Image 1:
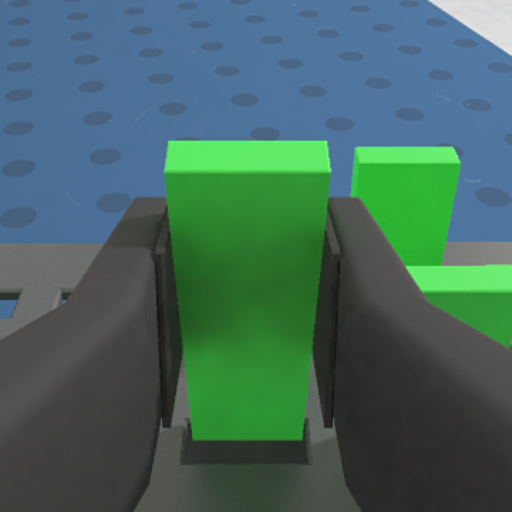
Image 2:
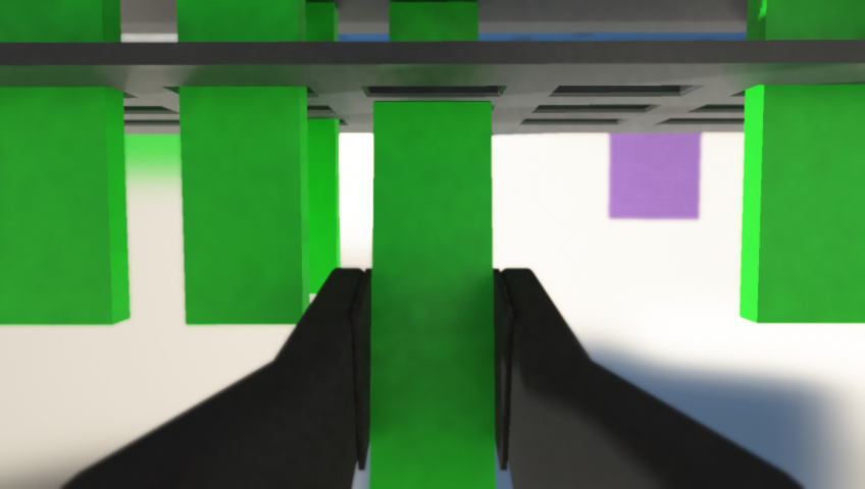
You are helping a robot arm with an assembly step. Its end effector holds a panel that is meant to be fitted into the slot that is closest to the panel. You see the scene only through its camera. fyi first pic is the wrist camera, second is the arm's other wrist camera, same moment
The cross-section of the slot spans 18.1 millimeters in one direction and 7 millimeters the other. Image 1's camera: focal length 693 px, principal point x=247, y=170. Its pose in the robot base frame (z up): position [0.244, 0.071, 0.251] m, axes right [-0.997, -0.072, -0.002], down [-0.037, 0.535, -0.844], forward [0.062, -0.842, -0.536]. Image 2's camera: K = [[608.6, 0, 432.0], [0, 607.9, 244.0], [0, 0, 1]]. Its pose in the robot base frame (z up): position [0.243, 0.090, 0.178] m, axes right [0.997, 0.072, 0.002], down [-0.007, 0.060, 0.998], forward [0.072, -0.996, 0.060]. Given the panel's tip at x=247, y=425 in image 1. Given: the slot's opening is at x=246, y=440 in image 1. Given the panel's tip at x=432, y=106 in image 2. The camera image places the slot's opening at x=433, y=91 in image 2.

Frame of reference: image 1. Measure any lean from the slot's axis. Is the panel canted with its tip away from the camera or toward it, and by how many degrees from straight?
Tip away from the camera, 9°

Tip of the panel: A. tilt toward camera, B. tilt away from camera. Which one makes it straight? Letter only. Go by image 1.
A

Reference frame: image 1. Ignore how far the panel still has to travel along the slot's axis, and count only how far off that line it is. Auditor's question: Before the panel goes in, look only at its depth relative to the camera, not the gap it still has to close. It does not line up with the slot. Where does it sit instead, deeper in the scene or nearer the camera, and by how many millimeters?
Deeper in the scene, 1 mm

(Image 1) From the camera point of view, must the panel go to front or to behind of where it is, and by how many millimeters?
To front, 1 mm

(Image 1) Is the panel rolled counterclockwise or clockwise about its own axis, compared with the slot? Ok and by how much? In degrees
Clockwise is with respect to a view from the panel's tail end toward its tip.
0°
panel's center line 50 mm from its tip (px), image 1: x=247, y=176
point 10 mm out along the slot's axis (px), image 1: x=245, y=395
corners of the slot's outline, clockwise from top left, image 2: x=364, y=86, x=503, y=86, x=497, y=96, x=370, y=96
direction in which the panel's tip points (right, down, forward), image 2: [0.00, -0.99, 0.10]
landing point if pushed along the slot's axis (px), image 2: x=432, y=93
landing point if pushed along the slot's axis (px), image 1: x=247, y=432
